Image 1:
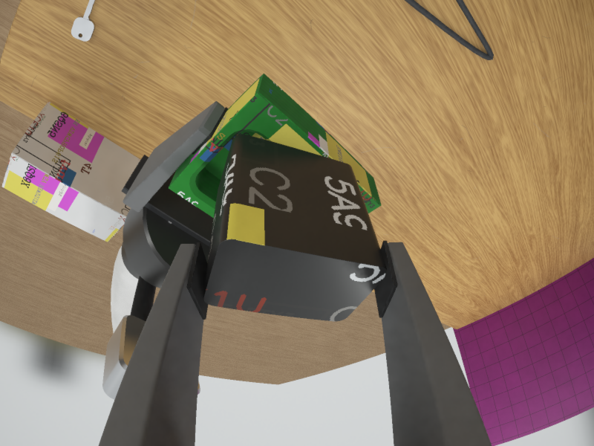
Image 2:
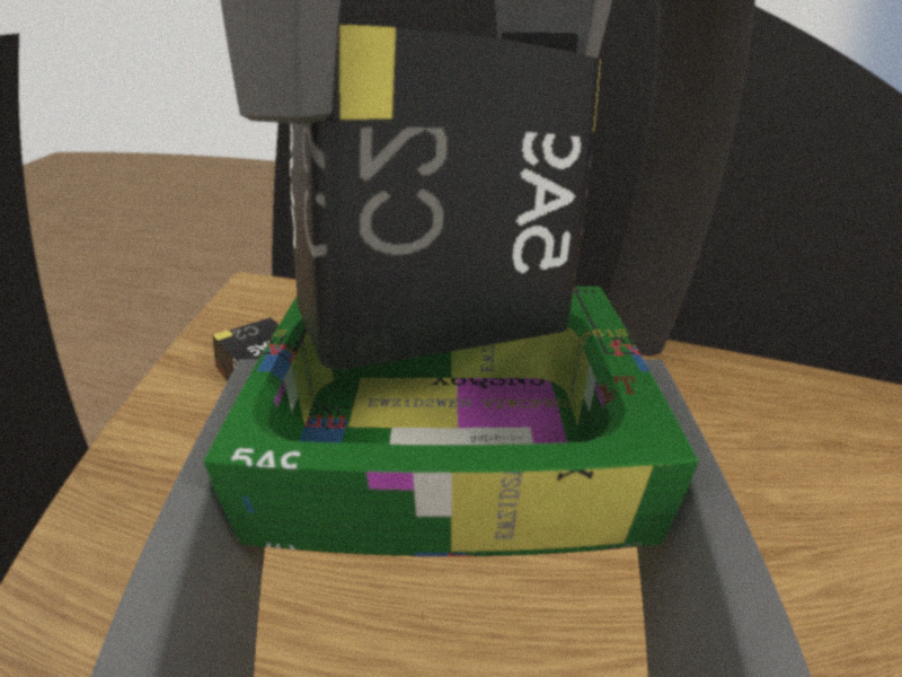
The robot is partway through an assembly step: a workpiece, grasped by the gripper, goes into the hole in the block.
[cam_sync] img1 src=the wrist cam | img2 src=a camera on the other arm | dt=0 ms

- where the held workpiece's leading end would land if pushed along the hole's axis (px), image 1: (284, 177)

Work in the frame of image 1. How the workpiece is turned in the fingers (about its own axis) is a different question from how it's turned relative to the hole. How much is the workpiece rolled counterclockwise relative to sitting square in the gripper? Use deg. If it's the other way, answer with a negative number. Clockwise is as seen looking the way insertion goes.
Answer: -21

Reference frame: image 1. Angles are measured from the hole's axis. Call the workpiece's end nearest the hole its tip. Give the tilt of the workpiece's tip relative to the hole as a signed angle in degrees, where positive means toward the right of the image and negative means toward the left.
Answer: -5°

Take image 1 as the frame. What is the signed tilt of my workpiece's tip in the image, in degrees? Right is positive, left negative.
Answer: -5°
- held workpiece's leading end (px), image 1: (284, 181)

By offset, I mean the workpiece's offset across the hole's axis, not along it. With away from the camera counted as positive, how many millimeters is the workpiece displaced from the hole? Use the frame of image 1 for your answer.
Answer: -10.8 mm

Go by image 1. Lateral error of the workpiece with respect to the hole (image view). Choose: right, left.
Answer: Right
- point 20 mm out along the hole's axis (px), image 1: (262, 234)
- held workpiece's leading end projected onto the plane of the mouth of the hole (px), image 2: (429, 325)
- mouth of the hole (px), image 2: (439, 360)

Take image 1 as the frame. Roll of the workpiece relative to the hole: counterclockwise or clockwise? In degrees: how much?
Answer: counterclockwise, 25°
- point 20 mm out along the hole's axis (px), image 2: (437, 247)
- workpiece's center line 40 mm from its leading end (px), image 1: (291, 265)

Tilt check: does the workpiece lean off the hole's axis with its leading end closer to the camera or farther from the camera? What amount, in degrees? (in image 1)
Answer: farther, 1°

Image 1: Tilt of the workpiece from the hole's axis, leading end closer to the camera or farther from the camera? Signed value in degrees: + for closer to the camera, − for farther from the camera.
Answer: -1
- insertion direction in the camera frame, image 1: [0.00, -0.71, 0.71]
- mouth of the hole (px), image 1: (266, 197)
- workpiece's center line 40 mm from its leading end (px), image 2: (438, 93)
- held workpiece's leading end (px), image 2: (429, 314)

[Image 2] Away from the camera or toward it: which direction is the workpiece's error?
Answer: Away from the camera.

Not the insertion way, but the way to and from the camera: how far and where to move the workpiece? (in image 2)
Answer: 12.4 mm closer to the camera
